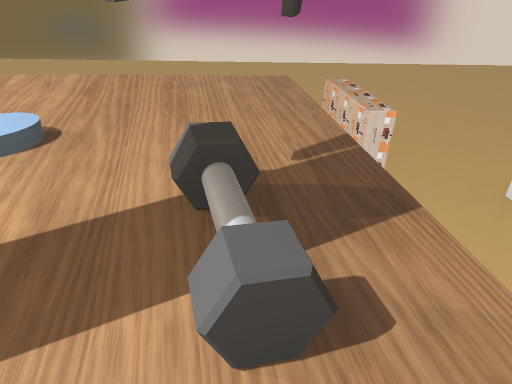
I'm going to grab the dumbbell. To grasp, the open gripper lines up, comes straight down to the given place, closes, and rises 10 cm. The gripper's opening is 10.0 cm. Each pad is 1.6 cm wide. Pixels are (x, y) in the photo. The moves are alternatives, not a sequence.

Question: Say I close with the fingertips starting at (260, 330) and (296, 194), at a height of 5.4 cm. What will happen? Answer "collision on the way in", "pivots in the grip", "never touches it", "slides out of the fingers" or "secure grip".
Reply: slides out of the fingers

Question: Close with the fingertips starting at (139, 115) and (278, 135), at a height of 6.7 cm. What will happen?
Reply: The fingers miss it, and close on air.
